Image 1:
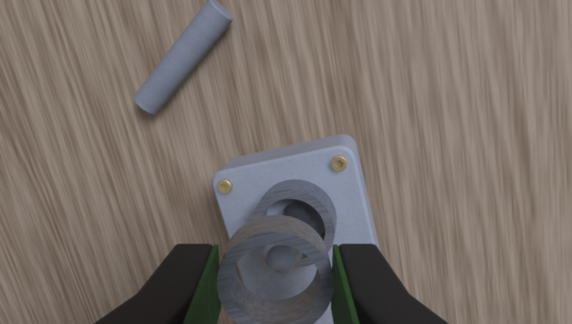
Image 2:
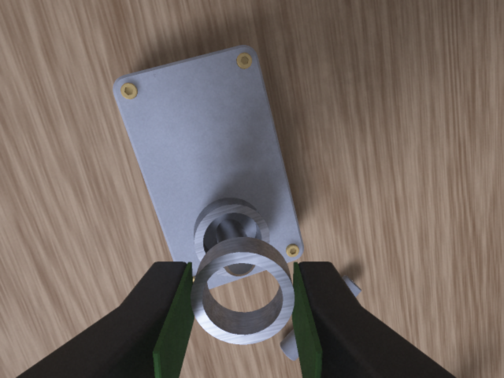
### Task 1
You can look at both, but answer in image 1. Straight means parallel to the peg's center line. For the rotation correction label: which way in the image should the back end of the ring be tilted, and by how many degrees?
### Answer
Left, 9.4°

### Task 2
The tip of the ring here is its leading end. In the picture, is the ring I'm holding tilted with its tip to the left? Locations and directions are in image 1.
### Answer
Yes

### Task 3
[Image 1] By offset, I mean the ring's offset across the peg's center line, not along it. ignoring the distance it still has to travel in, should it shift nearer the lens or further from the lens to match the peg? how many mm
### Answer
further from the lens, 2.4 mm

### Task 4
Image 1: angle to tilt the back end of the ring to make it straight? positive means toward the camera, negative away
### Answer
-5.3°

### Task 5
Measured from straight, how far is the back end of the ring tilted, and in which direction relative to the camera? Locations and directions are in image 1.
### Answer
5.3°, toward the camera

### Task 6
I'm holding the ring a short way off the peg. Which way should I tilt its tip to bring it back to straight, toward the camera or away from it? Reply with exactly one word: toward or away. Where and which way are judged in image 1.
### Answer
toward
